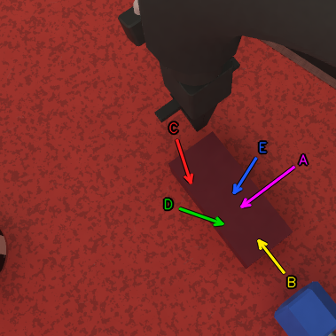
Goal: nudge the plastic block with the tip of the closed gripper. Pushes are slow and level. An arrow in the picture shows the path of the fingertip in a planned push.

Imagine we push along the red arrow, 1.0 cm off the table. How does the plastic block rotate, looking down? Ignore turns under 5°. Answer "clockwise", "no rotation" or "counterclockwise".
counterclockwise
